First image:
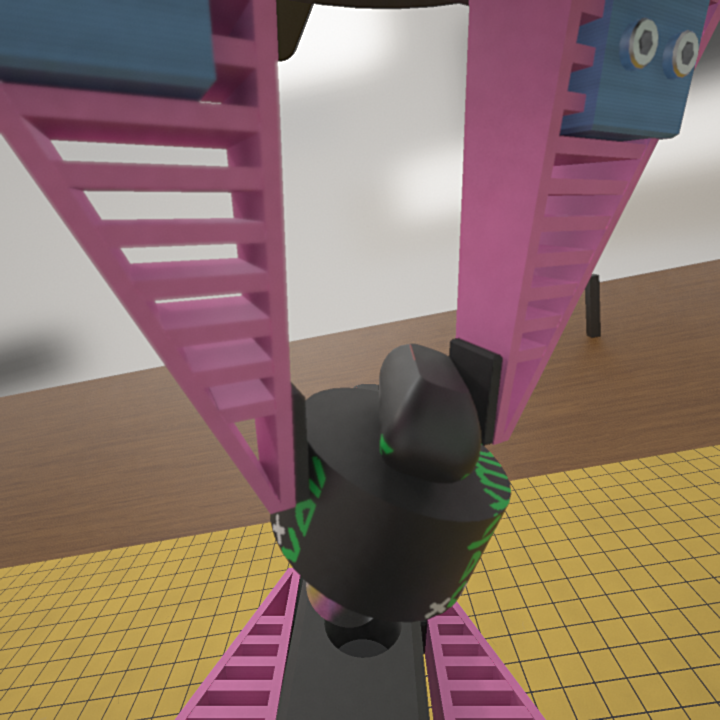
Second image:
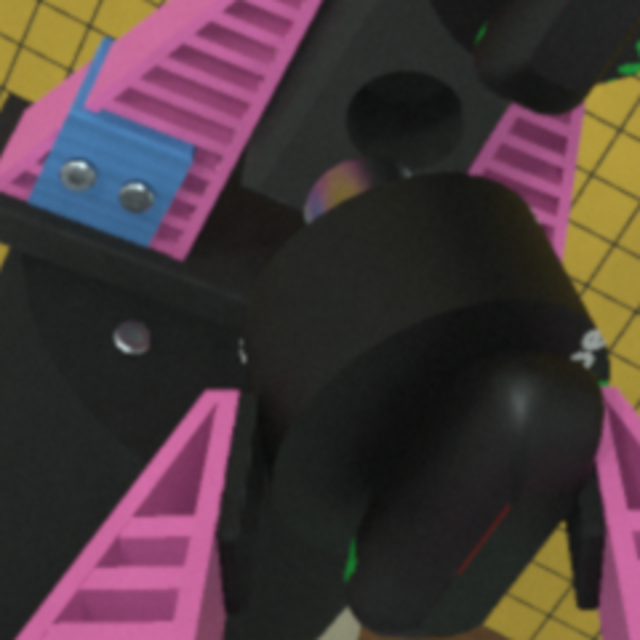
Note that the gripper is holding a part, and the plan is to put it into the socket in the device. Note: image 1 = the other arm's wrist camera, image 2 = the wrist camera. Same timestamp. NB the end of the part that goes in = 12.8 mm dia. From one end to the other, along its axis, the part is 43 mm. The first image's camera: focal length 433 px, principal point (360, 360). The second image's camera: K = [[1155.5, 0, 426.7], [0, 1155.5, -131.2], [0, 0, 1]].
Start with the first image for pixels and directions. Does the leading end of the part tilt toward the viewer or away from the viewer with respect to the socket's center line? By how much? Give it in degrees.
2° toward
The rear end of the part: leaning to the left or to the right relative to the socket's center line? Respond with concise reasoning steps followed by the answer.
Leading end at (341, 594)
30 mm back along its center line: (403, 443)
If it were straight, that would be at (338, 437)
The difference has a component of 65.4 px to the right
At about 6.83 px/mm, that's 65.4 / 6.83 = 9.6 mm
Its rear end leans asin(9.6 / 30) = 19° that way, so its leading end points to the left
=> Right
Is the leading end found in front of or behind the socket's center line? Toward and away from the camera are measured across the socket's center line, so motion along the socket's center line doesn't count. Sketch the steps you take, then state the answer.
The first image: leading end at (341, 594), socket at (363, 619)
The second image: leading end at (358, 197), socket at (405, 121)
Let g be the gap along the axis, d the offset away from the first image's camera, and s the offset to the right in the first image
s ≈ -3.8 mm
In the first image it looks 3.6 mm out along the axis: 0.63 g + 0.78 d + 0.02 s = 3.6
In the second image it looks 8.4 mm out along the axis: 0.58 g - 0.74 d + 0.35 s = 8.4
Solving: g = 11.2 mm, d = -4.4 mm
=> In front
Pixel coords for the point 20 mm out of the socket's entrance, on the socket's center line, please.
(363, 533)
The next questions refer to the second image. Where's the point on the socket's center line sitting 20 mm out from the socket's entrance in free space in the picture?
(405, 234)
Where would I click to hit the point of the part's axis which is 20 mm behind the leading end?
(412, 340)
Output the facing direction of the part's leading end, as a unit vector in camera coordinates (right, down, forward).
[-0.31, -0.47, 0.82]
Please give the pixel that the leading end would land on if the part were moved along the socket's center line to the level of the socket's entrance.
(362, 137)
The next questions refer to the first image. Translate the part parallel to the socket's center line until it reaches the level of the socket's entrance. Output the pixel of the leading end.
(342, 641)
